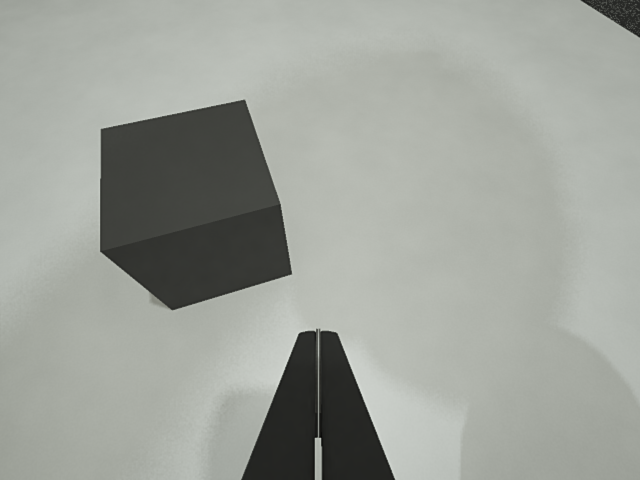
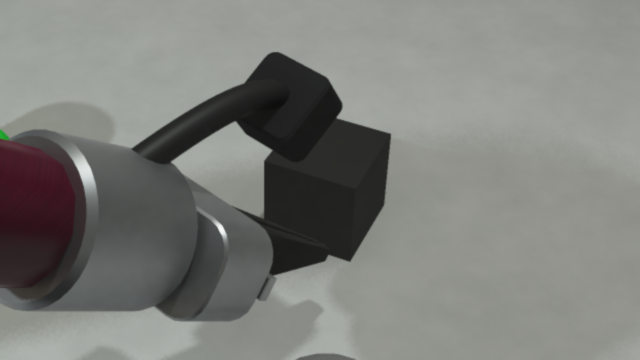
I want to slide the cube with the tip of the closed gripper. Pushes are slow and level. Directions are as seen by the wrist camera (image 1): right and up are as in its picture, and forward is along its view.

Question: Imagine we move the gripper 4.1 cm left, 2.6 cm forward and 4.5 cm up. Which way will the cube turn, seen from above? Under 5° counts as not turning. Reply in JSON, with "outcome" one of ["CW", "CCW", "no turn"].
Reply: {"outcome": "no turn"}
